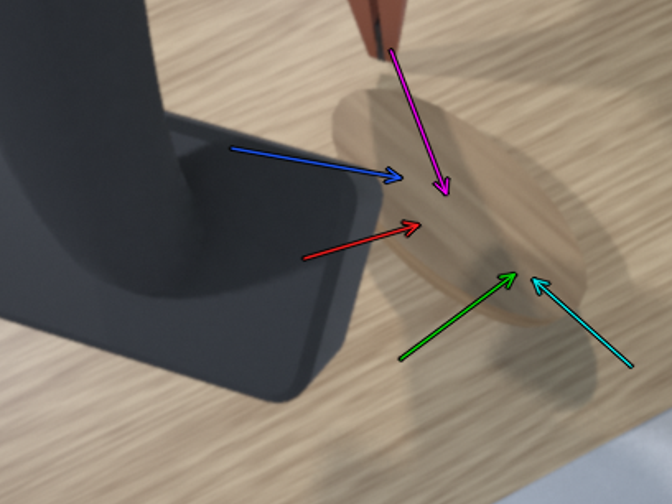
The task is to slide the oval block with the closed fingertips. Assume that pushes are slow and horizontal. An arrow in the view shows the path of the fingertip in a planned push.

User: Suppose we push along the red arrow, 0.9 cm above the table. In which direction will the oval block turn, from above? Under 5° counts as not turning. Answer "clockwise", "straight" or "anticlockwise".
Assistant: straight
